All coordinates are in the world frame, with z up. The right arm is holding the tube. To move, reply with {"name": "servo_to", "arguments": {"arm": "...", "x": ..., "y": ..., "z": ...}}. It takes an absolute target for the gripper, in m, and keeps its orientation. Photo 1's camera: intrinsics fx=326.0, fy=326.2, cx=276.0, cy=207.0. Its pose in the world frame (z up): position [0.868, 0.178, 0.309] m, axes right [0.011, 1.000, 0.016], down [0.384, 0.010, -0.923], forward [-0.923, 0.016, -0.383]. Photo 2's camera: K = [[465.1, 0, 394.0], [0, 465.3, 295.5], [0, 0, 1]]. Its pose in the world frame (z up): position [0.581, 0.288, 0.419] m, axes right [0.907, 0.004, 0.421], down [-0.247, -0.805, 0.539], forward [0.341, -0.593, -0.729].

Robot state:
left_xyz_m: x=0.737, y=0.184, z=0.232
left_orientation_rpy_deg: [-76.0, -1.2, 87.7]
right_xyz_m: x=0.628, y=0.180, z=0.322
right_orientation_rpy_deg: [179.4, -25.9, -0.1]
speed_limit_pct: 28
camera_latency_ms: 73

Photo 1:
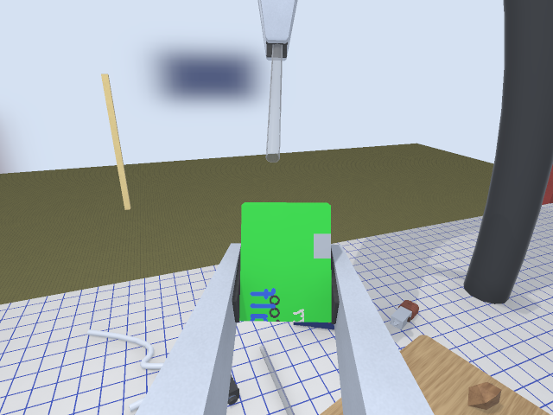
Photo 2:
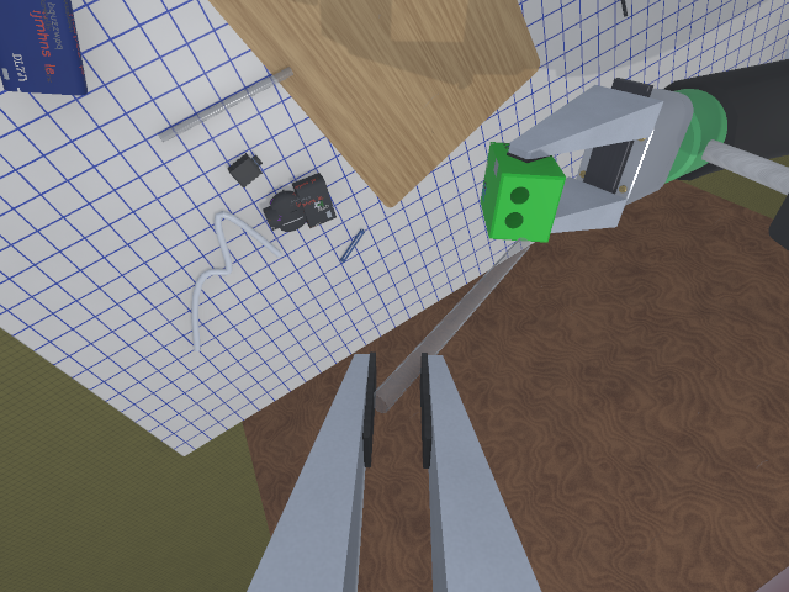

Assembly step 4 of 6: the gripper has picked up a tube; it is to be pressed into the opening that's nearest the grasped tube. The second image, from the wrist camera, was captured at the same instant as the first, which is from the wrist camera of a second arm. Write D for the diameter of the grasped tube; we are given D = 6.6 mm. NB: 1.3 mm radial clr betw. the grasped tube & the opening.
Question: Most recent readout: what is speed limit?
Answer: 28%

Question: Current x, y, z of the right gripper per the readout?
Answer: x=0.628, y=0.180, z=0.322
